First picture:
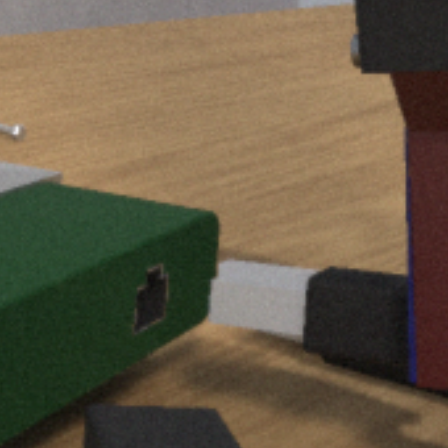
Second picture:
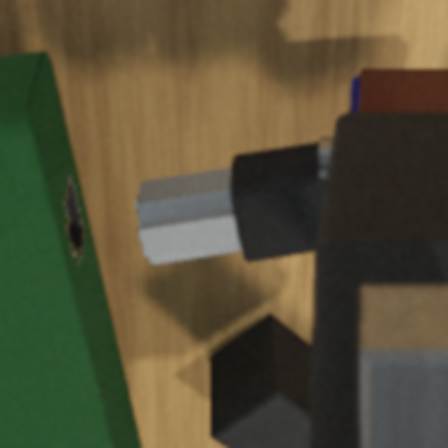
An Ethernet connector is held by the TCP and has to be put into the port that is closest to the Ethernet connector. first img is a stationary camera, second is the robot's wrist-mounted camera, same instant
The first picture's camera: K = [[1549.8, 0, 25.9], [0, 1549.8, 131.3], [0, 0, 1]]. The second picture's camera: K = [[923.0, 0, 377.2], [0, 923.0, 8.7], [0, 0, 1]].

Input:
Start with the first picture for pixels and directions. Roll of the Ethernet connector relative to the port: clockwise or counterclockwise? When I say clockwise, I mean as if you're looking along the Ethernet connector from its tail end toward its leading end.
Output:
clockwise
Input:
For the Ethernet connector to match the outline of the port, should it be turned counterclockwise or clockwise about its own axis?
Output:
counterclockwise
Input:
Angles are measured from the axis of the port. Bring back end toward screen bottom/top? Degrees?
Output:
Toward screen bottom, 4°
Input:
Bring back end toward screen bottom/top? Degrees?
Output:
Toward screen bottom, 4°
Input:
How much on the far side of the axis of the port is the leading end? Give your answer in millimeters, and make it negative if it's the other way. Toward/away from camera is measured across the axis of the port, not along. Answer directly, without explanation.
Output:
-0.9
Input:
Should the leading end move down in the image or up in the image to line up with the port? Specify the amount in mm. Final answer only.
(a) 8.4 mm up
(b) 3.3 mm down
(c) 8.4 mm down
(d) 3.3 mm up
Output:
b
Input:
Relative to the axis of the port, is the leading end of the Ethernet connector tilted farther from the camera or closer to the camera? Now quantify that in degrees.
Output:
3° closer
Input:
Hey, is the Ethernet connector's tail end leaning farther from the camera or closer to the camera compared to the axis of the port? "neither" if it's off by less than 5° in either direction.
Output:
neither
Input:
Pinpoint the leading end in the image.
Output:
[220, 296]
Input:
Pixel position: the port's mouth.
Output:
[151, 303]
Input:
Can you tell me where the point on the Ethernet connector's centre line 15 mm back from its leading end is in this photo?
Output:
[315, 308]
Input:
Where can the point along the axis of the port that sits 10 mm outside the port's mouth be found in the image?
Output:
[209, 315]
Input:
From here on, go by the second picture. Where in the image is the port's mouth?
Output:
[75, 218]
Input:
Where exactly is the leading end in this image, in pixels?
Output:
[145, 222]
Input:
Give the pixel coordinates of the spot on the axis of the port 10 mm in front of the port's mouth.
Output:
[137, 210]
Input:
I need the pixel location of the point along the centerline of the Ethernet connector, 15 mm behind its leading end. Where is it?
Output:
[238, 208]
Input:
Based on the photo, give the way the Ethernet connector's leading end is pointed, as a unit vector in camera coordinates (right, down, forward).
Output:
[-0.99, 0.15, -0.05]
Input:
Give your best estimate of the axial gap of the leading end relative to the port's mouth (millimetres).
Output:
11.4
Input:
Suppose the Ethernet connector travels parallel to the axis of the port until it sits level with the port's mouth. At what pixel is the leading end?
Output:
[72, 232]
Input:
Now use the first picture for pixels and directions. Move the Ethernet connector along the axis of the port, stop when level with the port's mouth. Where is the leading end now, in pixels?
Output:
[153, 282]
